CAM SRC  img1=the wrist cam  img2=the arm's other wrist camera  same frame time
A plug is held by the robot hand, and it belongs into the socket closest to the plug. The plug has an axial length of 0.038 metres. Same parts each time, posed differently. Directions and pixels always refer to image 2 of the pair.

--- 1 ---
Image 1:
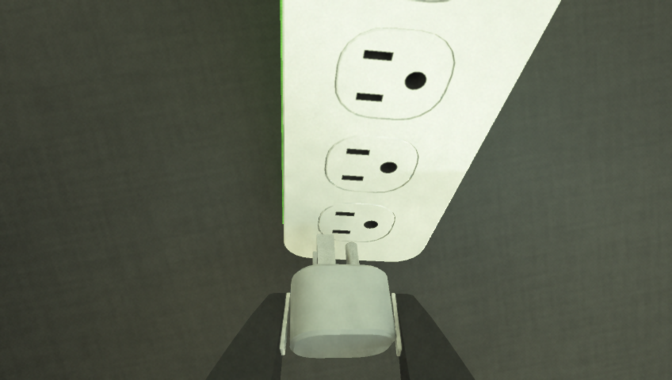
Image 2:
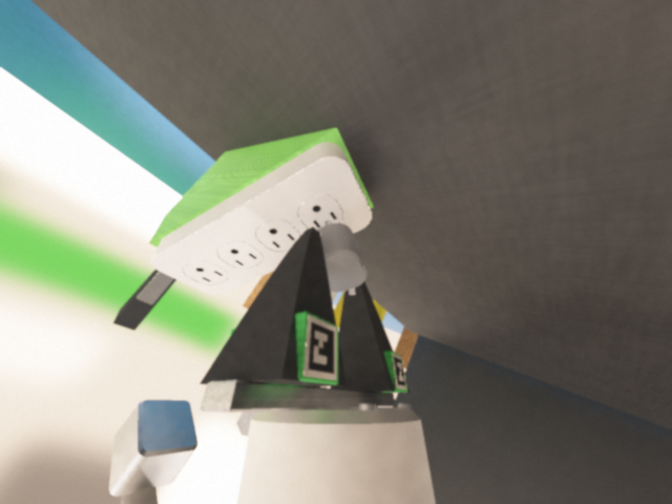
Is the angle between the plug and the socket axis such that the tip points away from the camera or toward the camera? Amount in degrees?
away, 3°

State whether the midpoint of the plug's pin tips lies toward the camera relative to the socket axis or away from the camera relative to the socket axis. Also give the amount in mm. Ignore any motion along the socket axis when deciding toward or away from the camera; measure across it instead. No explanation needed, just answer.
away, 6 mm
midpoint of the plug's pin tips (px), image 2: (331, 228)
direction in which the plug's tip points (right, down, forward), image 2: [-0.13, -0.71, 0.69]

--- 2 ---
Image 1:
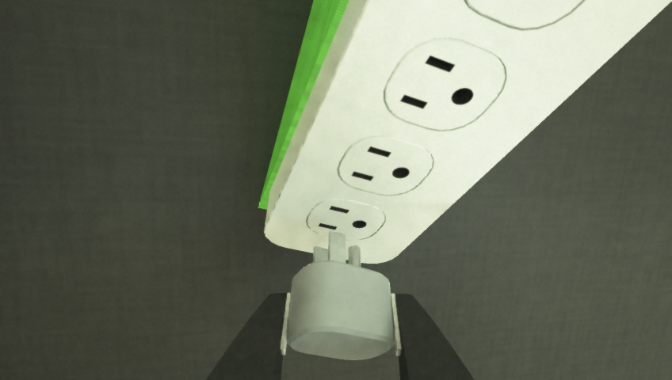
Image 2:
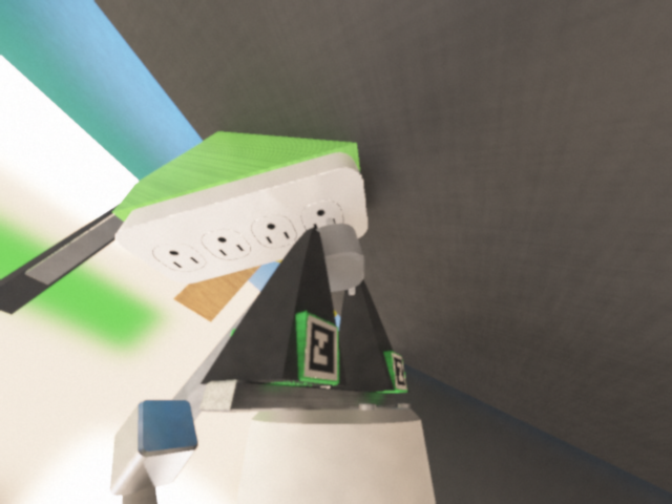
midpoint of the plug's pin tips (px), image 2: (330, 227)
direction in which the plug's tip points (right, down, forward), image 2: [-0.16, -0.75, 0.65]

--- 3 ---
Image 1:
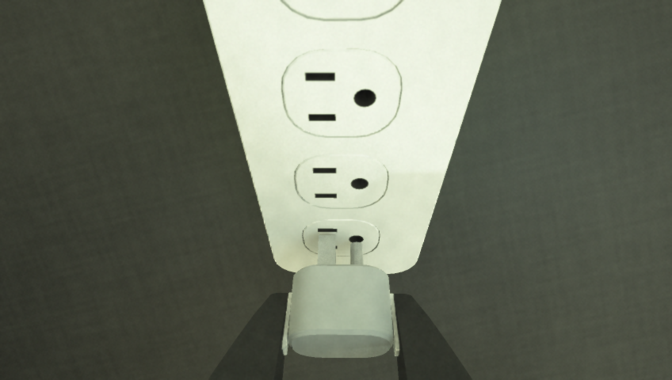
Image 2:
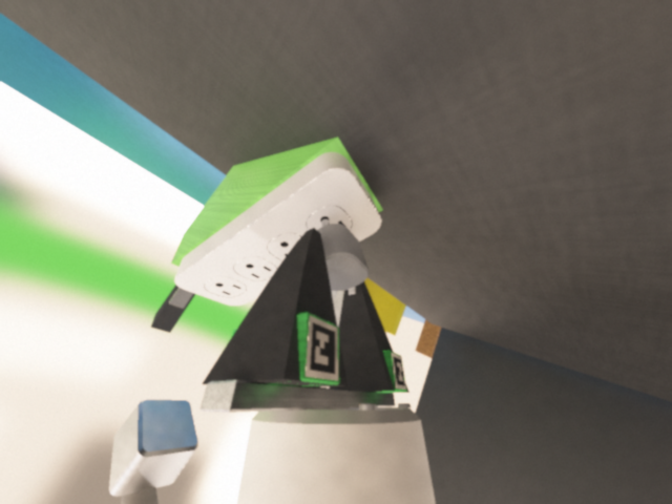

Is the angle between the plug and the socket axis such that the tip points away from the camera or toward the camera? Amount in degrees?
0°

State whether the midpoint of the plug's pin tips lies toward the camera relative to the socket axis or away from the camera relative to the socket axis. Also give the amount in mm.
0 mm
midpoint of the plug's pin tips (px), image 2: (330, 227)
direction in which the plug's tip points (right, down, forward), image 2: [-0.16, -0.75, 0.65]
